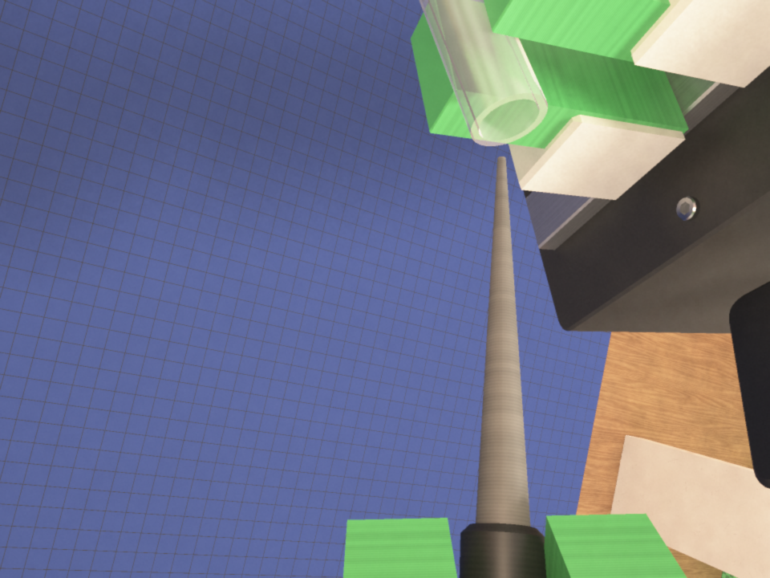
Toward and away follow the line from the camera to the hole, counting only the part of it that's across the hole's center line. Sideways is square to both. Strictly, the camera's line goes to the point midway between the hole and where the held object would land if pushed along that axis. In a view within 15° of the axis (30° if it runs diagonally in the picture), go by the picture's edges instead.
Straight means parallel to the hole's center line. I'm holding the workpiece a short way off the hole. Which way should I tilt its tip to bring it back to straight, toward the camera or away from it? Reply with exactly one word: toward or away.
toward

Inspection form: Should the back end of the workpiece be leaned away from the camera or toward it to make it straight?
The back end should be leaned 10° away from the camera.

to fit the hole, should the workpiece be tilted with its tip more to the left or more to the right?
left

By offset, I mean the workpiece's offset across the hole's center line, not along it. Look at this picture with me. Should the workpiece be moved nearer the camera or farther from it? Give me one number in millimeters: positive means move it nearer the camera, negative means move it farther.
+1.8 mm

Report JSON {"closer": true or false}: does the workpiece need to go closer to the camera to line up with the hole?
{"closer": true}

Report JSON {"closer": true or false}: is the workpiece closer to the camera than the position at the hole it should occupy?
{"closer": false}

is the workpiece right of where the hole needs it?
no

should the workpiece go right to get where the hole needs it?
yes
